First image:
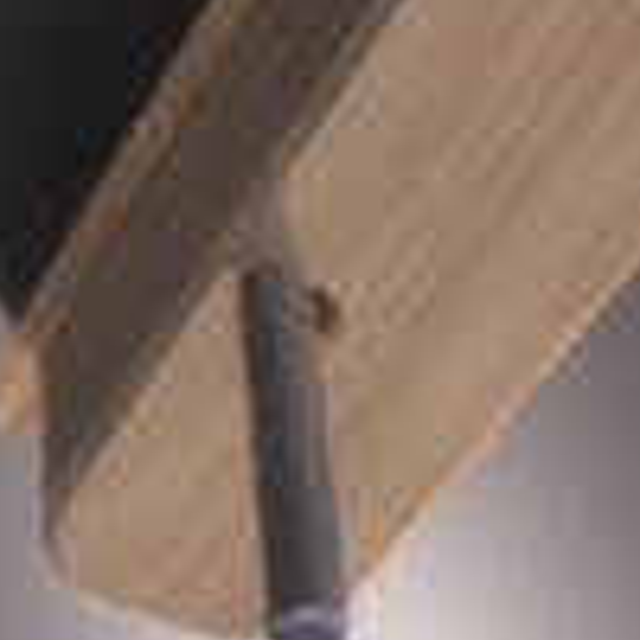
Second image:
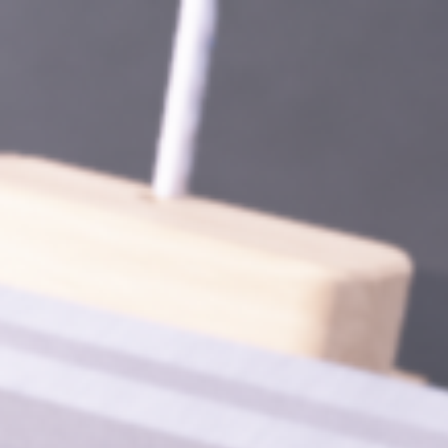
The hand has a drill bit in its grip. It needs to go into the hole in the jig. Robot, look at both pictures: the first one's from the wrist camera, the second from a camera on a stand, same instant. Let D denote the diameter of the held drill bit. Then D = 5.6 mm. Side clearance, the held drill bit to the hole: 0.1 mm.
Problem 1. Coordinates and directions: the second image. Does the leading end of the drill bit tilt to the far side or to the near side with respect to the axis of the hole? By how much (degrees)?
far side, 2°

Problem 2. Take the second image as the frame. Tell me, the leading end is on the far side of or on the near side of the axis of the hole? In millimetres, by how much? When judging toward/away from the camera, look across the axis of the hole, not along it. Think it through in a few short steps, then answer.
The second image: leading end at (170, 196), hole at (152, 197)
The first image: leading end at (272, 286), hole at (299, 317)
Let g be the gap along the axis, d the offset away from the second image's camera, and s the offset to the right in the second image
s ≈ 3.2 mm
In the second image it looks 0.6 mm out along the axis: 0.98 g + 0.19 d = 0.6
In the first image it looks -1.9 mm across the axis (right is positive): -1.0 d + 0.06 s = -1.9
Solving: g = 0.2 mm, d = 2.1 mm
Answer: far side, 2.1 mm

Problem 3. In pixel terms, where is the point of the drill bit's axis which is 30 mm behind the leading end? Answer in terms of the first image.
(304, 580)

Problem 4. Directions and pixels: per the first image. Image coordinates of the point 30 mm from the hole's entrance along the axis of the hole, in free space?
(320, 609)

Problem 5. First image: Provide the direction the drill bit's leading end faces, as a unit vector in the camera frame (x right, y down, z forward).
[-0.09, -0.82, 0.56]

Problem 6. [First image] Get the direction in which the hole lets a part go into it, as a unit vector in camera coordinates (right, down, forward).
[-0.06, -0.82, 0.56]

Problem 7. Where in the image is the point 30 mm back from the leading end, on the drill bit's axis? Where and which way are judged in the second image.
(197, 25)

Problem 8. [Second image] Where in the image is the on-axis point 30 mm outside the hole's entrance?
(179, 25)

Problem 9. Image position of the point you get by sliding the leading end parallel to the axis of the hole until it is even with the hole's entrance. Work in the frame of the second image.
(170, 197)

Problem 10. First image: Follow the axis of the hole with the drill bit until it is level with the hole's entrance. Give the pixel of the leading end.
(272, 284)
